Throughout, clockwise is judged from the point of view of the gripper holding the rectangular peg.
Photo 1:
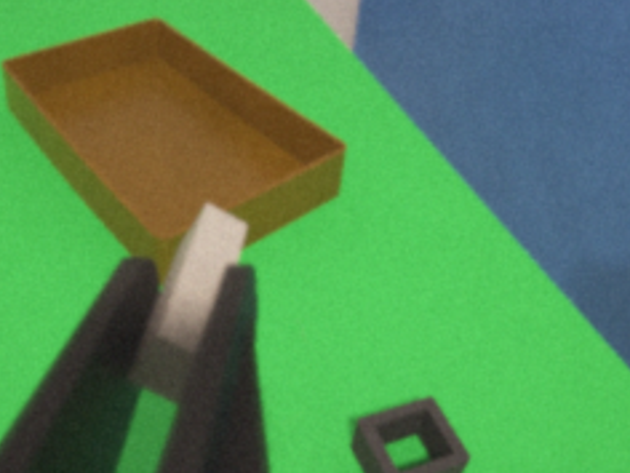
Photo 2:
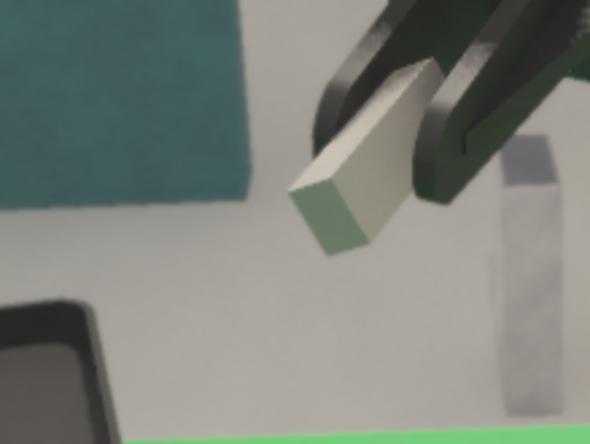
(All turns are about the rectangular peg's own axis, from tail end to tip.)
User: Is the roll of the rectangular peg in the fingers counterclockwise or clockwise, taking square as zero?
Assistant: clockwise
